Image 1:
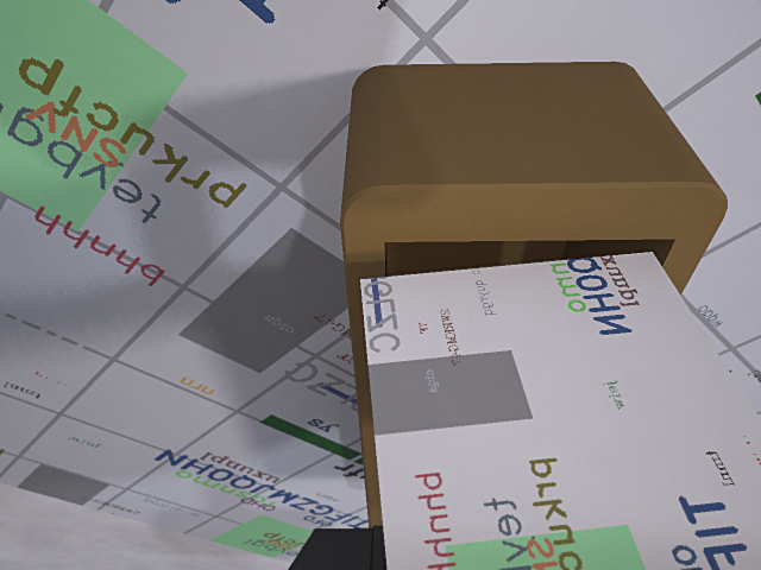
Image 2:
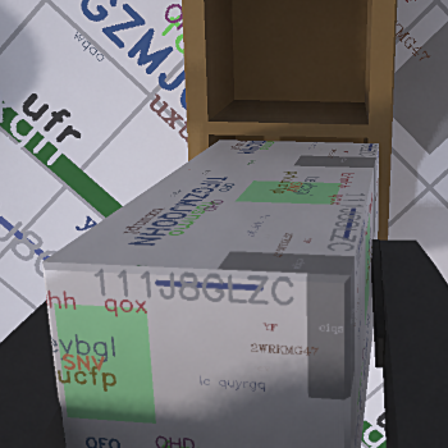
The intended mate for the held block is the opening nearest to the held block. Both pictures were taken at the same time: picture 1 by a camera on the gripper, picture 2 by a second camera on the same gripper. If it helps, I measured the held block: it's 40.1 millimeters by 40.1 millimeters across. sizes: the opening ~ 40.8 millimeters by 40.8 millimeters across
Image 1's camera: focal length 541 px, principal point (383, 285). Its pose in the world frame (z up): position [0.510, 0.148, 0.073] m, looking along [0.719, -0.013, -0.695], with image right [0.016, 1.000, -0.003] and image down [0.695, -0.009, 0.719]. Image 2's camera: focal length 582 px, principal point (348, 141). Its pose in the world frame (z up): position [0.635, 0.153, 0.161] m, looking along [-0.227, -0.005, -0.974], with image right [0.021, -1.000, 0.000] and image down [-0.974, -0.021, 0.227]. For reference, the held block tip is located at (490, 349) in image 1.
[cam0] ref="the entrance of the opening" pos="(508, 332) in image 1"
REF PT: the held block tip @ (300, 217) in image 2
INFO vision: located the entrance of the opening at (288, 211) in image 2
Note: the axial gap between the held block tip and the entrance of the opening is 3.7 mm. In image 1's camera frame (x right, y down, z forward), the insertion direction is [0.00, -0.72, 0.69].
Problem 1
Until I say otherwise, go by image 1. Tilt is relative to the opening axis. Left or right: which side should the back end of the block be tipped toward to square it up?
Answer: Left
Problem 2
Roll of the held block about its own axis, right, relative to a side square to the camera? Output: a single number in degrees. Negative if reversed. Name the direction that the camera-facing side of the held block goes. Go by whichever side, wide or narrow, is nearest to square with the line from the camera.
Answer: 15.4
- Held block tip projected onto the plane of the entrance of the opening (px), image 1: (487, 332)
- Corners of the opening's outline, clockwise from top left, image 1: (384, 242), (675, 239), (597, 397), (387, 399)
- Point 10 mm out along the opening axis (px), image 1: (518, 382)
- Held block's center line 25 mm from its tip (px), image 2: (279, 256)
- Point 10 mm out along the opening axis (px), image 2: (284, 225)
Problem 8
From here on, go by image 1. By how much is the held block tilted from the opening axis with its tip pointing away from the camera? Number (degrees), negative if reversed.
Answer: -1.8
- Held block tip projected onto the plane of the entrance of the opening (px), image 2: (301, 212)
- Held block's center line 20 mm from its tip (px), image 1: (524, 466)
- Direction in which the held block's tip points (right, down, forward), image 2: [0.10, -0.22, 0.97]
